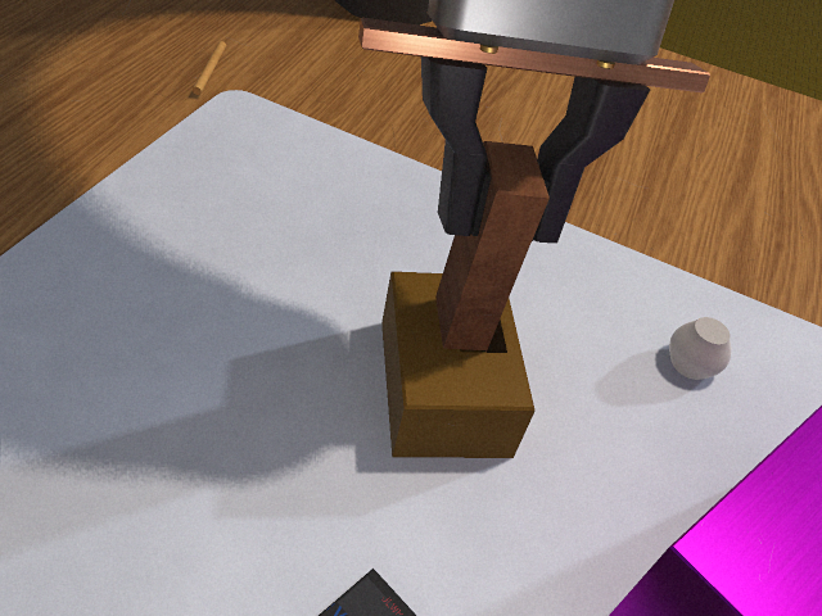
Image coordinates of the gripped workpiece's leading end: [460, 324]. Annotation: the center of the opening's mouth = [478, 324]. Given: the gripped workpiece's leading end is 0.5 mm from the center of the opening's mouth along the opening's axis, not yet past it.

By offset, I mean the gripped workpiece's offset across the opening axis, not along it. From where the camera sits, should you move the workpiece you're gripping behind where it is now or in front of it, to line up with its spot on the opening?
Behind
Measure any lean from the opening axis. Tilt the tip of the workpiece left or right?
Right
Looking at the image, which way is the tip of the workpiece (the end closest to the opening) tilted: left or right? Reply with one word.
left
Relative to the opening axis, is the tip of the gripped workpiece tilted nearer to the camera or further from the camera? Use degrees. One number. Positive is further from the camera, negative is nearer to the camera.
-1
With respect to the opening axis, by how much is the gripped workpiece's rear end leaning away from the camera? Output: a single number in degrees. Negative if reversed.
1
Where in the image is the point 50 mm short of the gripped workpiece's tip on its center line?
[495, 223]
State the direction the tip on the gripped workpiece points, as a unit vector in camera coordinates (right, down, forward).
[-0.19, 0.67, 0.72]
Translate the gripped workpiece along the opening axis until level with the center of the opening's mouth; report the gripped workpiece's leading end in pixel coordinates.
[460, 324]
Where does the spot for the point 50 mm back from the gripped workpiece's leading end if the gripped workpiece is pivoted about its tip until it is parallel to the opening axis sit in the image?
[489, 223]
